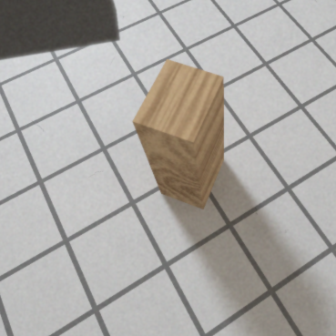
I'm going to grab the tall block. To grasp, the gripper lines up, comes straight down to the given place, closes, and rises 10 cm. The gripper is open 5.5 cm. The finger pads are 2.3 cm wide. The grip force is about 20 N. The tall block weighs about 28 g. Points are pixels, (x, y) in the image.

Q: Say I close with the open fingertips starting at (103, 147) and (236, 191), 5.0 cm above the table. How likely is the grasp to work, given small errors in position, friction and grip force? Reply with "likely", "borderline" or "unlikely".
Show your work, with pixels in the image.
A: Way in: clear.
The fingers overlap it by 2.4 cm from their tips.
Width at the pads: 2.2 cm
Once gripped, the pads press on it head-on.
Weight: about 28 g
Center of mass: (187, 144), 1.2 cm horizontally from the middle of where it's gripped
The pads can hold that.
Answer: likely
